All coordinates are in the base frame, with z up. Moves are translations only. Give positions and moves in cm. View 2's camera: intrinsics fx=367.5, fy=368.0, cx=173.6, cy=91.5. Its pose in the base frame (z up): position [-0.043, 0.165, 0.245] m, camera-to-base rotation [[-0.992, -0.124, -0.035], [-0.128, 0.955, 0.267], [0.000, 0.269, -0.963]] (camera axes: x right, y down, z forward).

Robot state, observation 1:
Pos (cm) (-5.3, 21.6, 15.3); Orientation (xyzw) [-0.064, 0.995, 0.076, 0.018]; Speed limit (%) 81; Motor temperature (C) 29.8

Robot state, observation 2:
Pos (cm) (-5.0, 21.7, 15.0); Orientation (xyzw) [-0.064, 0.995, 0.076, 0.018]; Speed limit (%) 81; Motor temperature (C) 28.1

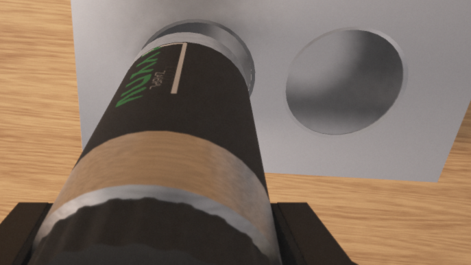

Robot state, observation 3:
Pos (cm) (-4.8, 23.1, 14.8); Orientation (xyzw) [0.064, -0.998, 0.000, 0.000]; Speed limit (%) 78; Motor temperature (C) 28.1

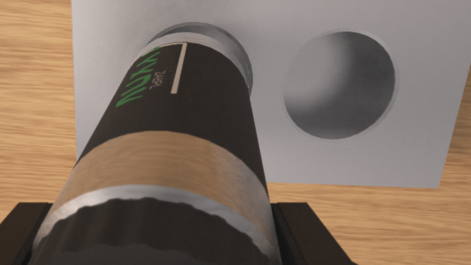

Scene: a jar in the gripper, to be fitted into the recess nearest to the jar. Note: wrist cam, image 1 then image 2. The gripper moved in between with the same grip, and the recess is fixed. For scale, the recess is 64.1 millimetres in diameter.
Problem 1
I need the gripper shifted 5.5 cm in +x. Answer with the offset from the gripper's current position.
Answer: (5.5, 0.0, 0.0)
